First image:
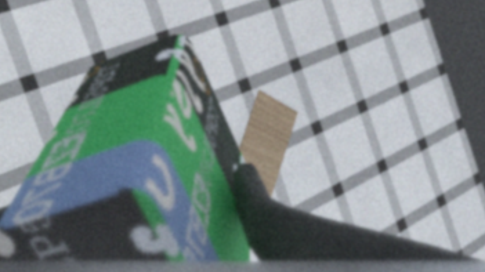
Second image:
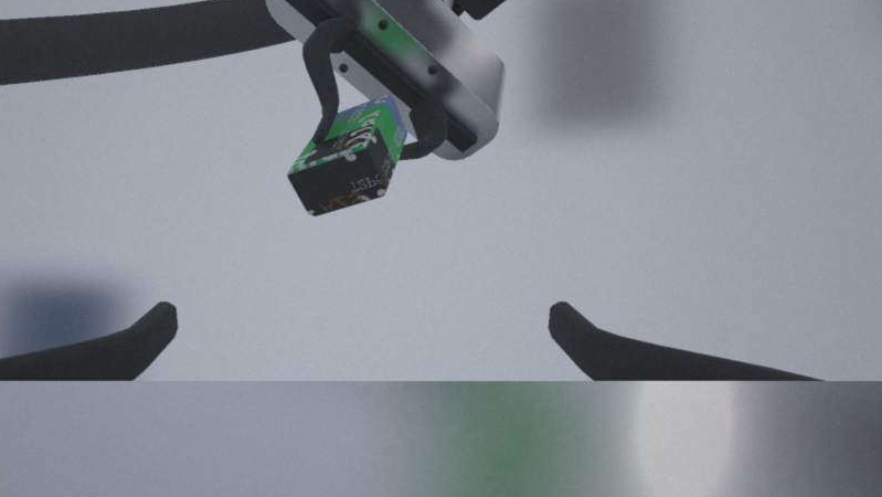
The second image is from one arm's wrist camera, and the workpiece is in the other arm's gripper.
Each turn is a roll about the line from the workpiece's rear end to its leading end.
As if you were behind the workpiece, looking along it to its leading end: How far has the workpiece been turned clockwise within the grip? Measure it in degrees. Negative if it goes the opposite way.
-25
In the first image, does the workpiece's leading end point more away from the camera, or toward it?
away
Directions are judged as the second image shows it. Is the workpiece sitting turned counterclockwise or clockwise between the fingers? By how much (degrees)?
clockwise, 25°
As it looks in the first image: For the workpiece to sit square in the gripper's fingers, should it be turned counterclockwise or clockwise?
clockwise
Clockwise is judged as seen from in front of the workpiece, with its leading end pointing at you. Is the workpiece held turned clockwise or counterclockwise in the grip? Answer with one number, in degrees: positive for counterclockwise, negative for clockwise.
-25
